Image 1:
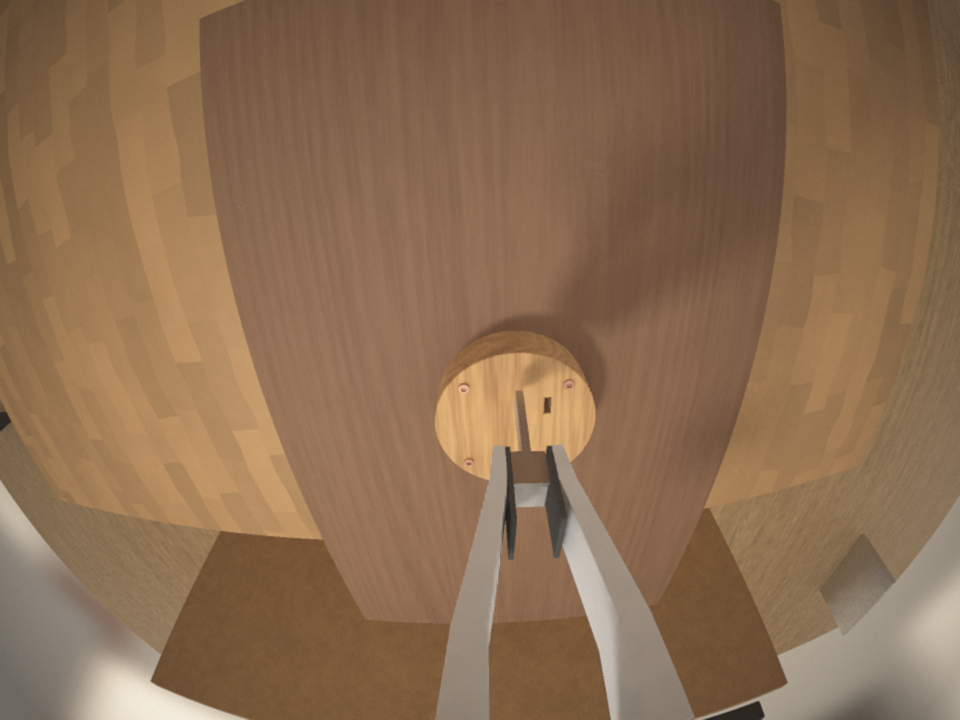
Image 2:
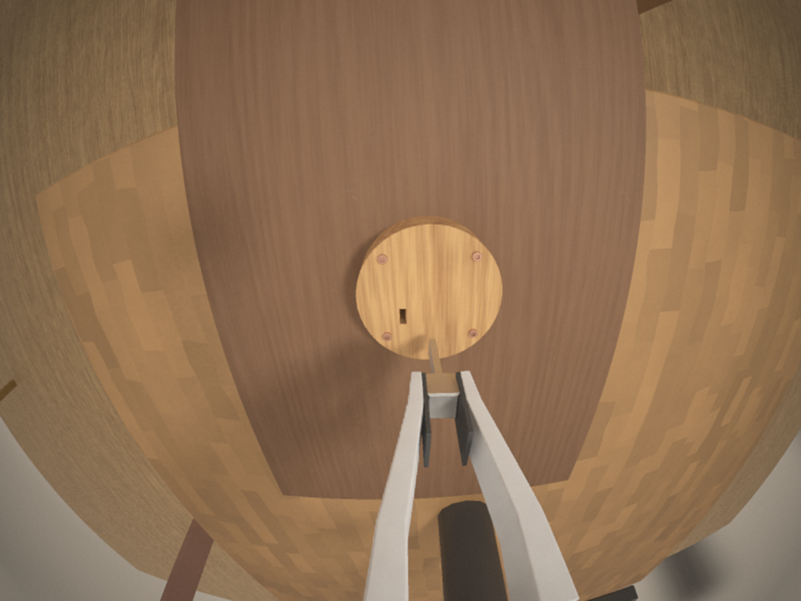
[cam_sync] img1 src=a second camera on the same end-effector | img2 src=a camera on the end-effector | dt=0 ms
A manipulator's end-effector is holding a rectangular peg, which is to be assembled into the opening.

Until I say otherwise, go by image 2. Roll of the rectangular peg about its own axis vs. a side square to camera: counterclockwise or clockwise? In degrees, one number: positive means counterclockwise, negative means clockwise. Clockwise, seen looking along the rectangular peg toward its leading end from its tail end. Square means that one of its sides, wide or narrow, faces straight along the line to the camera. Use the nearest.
-11
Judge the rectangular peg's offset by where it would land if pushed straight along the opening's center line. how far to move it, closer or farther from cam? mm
closer, 15.7 mm
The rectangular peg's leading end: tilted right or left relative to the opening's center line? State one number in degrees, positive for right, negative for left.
0
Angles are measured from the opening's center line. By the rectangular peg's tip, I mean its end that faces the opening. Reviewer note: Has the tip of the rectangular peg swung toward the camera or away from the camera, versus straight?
The tip has swung 5° away from the camera.
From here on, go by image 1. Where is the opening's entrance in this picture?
(547, 405)
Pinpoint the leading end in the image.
(518, 398)
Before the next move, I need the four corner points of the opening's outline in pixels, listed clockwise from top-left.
(544, 397), (551, 397), (550, 413), (543, 413)
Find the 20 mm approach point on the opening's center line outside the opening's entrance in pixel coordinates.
(552, 427)
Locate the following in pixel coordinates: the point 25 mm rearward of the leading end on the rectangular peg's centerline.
(522, 431)
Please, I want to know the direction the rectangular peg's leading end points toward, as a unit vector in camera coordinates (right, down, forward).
[0.00, -0.54, 0.84]
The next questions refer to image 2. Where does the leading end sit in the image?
(431, 346)
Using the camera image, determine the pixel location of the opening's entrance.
(402, 316)
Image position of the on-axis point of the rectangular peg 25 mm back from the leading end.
(435, 366)
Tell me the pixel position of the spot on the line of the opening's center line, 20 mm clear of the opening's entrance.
(403, 332)
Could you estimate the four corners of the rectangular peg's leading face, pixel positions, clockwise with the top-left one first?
(429, 338), (435, 338), (434, 353), (428, 353)
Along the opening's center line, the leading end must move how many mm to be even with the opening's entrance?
13.8 mm
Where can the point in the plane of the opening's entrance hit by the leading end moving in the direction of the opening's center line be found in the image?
(430, 335)
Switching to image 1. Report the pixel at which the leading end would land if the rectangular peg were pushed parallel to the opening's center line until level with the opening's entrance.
(516, 385)
